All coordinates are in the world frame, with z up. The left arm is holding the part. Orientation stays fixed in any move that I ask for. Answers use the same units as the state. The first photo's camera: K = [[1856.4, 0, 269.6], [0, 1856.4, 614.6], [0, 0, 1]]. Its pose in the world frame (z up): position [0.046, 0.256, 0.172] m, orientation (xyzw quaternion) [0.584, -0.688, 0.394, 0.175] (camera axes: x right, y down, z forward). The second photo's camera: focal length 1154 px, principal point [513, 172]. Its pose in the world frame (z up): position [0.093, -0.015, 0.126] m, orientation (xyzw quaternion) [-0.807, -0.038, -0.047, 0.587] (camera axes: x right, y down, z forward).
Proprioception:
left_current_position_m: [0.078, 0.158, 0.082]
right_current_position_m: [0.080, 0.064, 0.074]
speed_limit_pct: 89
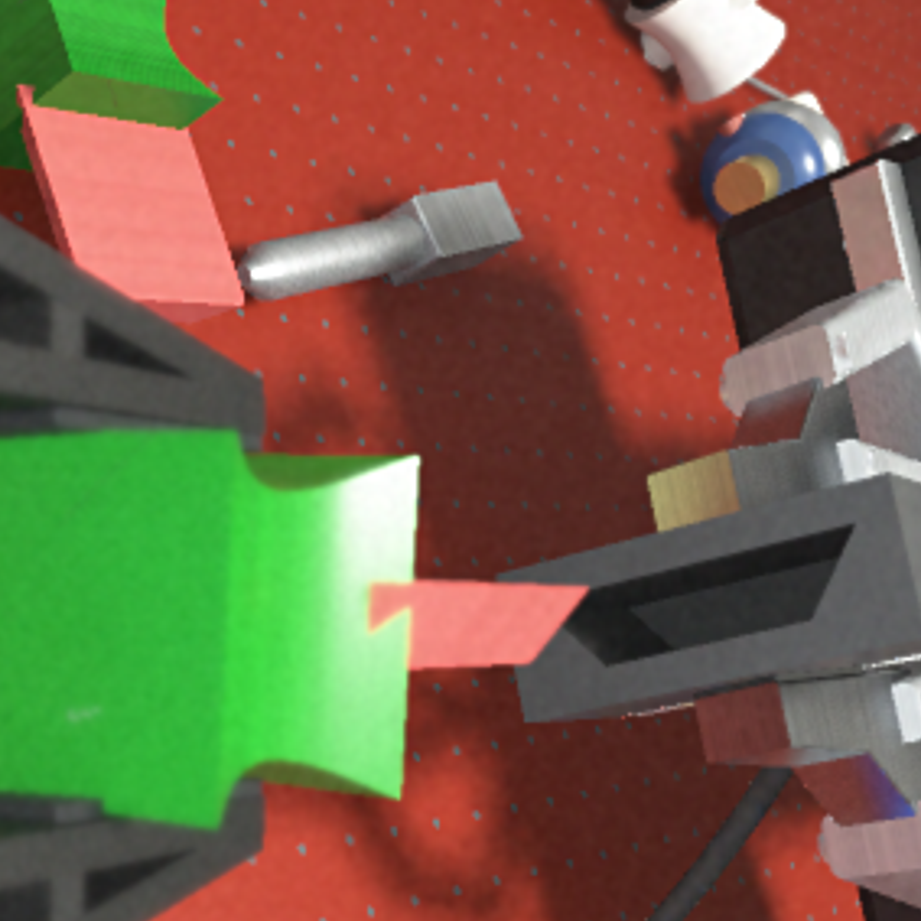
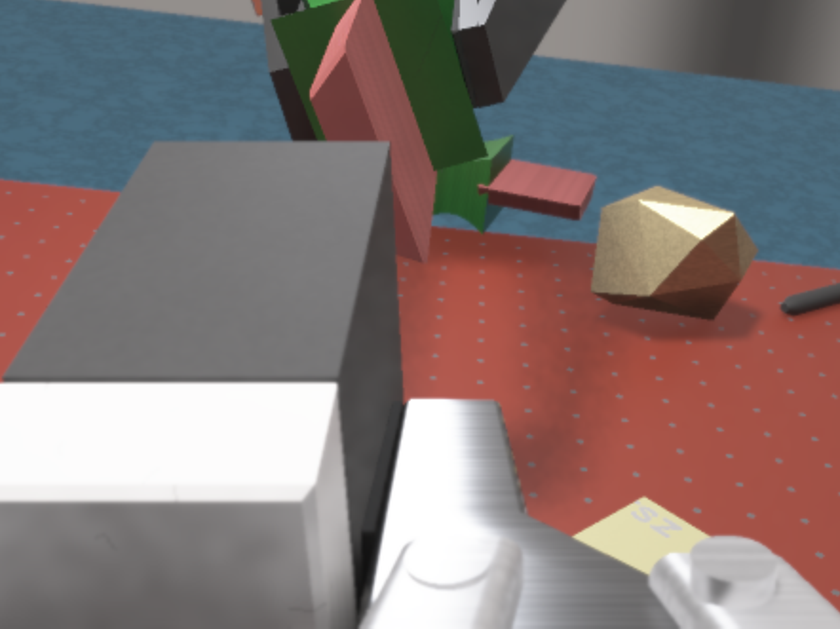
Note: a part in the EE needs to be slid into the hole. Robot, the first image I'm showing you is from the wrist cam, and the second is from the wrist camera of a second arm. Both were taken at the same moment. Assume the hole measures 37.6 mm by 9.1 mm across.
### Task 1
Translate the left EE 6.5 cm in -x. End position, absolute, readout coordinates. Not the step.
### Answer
[0.013, 0.158, 0.082]

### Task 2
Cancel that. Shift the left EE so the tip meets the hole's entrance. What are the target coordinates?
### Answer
[0.080, 0.104, 0.080]
